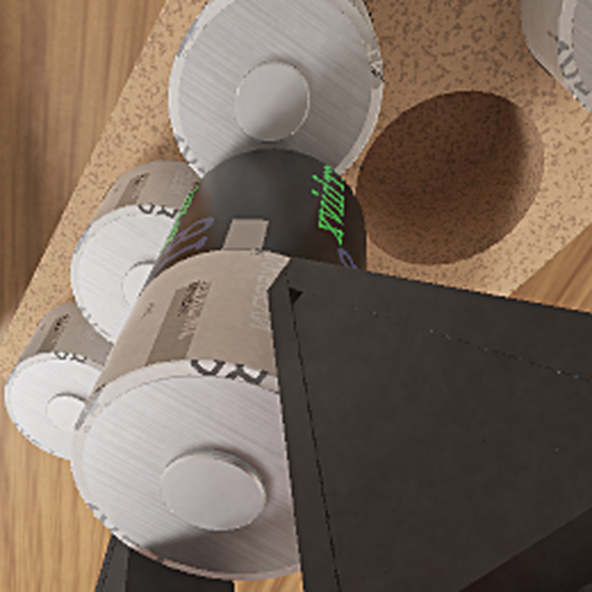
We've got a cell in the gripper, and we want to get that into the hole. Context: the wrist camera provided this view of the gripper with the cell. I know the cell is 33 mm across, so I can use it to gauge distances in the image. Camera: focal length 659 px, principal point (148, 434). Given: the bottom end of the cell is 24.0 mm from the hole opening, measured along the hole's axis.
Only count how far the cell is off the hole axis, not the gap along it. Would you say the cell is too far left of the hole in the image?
Yes

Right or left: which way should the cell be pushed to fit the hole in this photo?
It should be pushed to the right.

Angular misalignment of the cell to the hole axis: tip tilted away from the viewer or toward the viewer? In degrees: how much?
away, 1.1 degrees

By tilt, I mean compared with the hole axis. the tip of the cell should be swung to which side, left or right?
left
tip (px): (268, 244)
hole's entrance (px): (445, 185)
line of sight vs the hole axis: 23.5 degrees
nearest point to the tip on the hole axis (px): (466, 240)
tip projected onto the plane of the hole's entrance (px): (274, 192)
